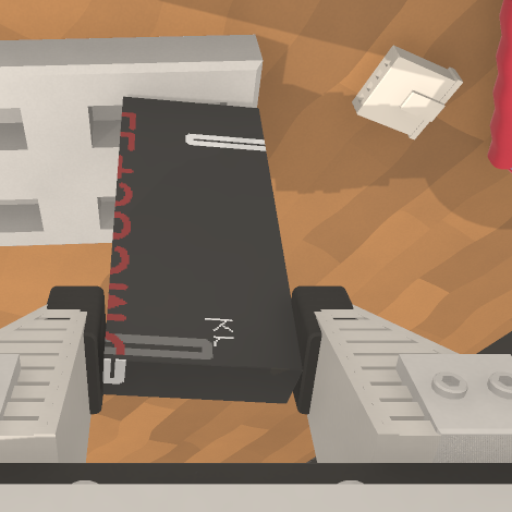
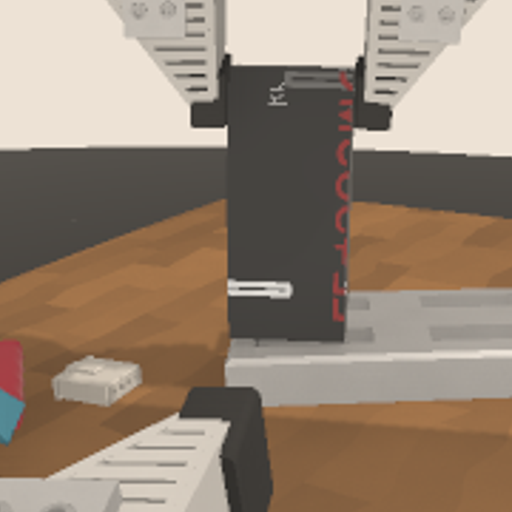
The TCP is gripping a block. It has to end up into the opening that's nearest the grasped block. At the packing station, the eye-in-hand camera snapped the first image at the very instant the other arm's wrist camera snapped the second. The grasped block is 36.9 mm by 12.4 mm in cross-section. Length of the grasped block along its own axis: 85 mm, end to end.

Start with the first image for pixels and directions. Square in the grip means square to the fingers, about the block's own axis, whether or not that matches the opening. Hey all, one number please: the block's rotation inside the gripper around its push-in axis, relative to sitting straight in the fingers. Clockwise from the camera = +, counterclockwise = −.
5.6°

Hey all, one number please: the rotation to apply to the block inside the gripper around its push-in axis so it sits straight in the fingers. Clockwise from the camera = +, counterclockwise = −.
-5.6°

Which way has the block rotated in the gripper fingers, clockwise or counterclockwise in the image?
Clockwise

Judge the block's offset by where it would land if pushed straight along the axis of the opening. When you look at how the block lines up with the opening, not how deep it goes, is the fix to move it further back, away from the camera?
Yes

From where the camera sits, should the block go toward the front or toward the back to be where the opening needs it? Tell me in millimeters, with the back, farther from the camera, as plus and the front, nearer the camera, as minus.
+2 mm

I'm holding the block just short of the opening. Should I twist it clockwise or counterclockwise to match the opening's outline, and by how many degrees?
Counterclockwise, 5.6 degrees.

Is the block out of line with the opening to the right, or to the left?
right

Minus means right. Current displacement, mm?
-9 mm

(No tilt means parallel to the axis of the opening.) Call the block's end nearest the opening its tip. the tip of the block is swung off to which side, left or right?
right

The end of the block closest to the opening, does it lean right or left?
It leans right.
